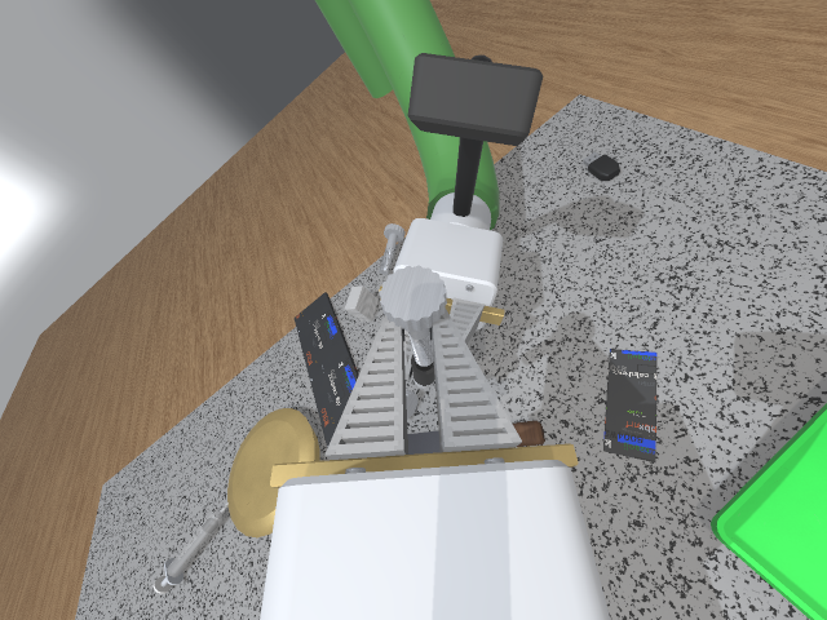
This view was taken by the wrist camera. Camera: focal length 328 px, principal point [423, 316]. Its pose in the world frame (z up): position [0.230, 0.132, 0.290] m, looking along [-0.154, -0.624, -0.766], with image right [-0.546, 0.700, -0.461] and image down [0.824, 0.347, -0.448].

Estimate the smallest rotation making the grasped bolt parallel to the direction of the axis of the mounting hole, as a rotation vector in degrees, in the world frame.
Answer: [-8, 4, -4]
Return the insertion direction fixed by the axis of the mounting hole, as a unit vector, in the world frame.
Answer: [0.15, -0.45, -0.88]
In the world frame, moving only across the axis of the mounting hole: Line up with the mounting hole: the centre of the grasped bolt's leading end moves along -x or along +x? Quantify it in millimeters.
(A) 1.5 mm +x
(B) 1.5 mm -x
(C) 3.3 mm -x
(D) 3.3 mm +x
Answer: B
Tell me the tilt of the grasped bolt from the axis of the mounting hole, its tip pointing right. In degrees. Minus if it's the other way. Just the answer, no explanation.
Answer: +4
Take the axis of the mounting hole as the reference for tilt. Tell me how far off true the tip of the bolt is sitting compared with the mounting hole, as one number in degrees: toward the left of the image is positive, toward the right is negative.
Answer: -4°
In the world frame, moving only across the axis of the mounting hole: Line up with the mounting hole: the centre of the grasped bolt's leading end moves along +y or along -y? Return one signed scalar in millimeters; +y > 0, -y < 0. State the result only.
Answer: -1.2
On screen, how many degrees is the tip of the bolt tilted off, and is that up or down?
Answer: 9°, down
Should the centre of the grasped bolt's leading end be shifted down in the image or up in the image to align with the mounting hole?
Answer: Up
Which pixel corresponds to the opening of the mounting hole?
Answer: [424, 361]
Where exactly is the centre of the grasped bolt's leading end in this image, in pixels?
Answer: [424, 357]
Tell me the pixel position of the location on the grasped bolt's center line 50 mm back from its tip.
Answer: [414, 304]
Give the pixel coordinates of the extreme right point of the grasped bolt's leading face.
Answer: [434, 357]
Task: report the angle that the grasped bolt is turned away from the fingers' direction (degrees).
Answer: 90°
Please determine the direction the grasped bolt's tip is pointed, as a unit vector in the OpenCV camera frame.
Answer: [0.08, 0.51, 0.86]
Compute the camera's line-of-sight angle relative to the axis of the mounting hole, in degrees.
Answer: 14°
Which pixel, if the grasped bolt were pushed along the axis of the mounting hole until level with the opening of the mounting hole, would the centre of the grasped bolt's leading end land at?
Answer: [424, 364]
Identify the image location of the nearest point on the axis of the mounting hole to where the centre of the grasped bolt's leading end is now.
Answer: [424, 354]
